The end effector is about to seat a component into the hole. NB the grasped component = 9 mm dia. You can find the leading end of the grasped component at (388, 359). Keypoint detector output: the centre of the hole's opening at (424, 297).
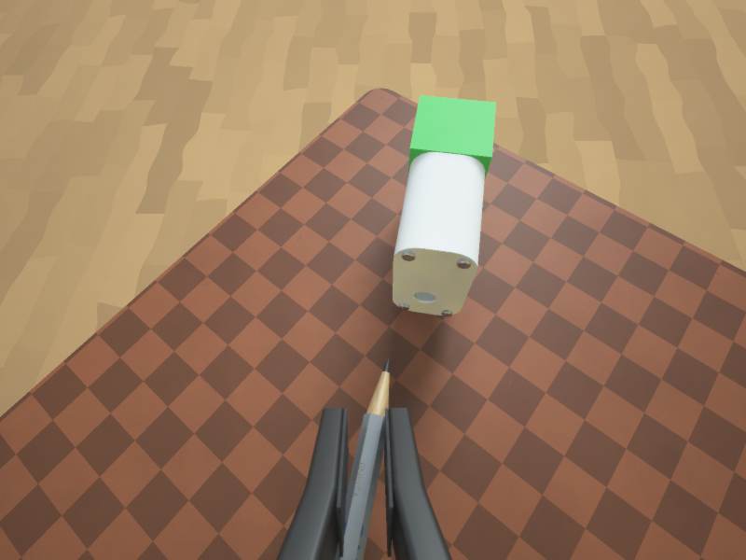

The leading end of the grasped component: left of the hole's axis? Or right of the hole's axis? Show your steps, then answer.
Leading end at (388, 359), hole at (424, 297)
Gap along the axis ≈ 32.5 mm
Pushed straight in, it lands at (401, 281)
Its miss has a component of 25.0 px left
Scale that way ≈ 2.42 px/mm
Offset = 25.0 / 2.42 = 10.3 mm
Final answer: Left
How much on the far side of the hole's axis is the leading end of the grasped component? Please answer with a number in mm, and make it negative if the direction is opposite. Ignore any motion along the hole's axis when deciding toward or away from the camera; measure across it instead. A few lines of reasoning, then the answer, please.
Leading end at (388, 359), hole at (424, 297)
Gap along the axis ≈ 32.5 mm
Pushed straight in, it lands at (401, 281)
Its miss has a component of 13.1 px toward the camera
Scale that way ≈ 1.04 px/mm
Offset = 13.1 / 1.04 = 12.6 mm
Final answer: -12.6
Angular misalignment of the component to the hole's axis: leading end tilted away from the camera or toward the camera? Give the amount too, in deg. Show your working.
If it were straight, the component would be seen about 75° from end-on
It's seen about 72° from end-on
Its tail end leans 75 - 72 = 3° toward the camera, so its leading end points away from the camera
Final answer: Away, 3 deg
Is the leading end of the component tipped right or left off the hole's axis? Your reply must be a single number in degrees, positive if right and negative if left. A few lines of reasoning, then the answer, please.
Leading end at (388, 359)
50 mm back along its center line: (357, 510)
If it were straight, that would be at (362, 511)
The difference has a component of 5.1 px left
At about 3.19 px/mm, that's 5.1 / 3.19 = 1.6 mm
Its tail end leans asin(1.6 / 50) = 2° that way, so its leading end points right
Final answer: 2
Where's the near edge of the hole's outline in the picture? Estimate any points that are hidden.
(425, 293)
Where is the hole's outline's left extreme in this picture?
(413, 296)
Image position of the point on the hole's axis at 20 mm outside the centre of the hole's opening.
(418, 342)
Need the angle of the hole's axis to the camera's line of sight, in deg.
65 deg
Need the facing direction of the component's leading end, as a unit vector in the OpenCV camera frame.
[0.21, -0.86, 0.47]
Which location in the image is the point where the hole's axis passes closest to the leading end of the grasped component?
(414, 372)
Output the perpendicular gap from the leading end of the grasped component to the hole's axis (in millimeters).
16.3 mm
